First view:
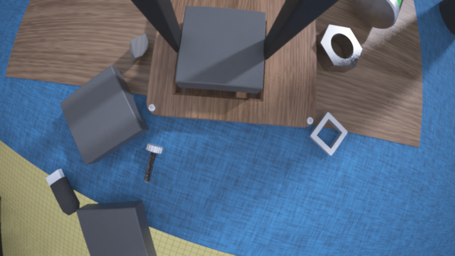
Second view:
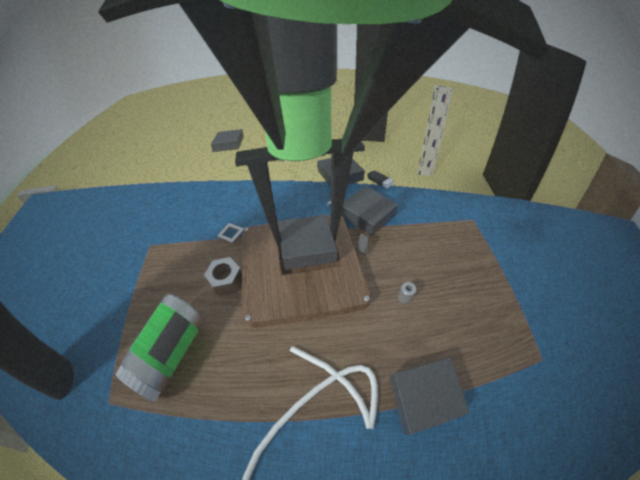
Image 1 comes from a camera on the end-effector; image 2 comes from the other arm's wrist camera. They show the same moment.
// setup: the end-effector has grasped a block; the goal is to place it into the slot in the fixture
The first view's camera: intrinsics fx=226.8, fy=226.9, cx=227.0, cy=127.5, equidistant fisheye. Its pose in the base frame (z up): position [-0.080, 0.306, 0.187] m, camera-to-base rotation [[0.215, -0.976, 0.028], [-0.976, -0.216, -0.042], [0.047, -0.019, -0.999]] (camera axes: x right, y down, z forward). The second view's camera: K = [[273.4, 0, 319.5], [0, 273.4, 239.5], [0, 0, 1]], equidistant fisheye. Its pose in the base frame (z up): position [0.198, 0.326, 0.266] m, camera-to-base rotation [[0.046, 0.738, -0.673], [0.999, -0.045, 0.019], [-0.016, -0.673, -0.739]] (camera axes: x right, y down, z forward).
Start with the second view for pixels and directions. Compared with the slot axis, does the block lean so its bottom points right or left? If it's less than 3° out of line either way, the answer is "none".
none

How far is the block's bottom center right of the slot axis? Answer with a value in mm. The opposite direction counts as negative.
-0.1

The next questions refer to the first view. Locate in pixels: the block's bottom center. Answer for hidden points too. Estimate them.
(221, 53)

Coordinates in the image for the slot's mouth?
(221, 54)

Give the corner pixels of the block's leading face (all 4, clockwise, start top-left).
(189, 19), (259, 25), (256, 92), (180, 86)

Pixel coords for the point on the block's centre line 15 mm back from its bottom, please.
(222, 46)

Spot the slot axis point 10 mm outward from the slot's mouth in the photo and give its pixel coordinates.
(221, 49)

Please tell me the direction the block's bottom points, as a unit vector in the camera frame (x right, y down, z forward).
[-0.05, 0.02, 1.00]

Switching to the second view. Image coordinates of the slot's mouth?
(307, 247)

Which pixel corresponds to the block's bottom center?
(307, 246)

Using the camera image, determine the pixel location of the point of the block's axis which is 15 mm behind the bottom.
(306, 238)

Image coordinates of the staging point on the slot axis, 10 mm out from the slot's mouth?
(306, 242)

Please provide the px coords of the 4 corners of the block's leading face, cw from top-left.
(281, 233), (325, 226), (335, 261), (285, 269)

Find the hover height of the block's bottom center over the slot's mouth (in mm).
1.4

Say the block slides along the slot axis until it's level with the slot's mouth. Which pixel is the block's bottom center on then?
(307, 247)

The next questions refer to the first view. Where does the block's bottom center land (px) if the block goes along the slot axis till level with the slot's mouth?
(221, 54)
